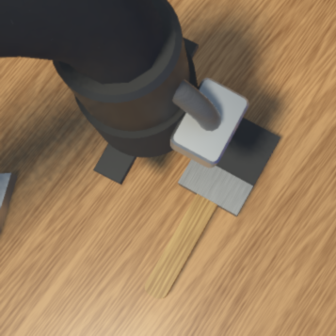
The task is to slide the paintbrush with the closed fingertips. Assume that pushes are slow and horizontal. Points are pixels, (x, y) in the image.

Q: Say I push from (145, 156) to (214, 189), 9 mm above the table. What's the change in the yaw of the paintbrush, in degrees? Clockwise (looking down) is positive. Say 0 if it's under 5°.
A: 0
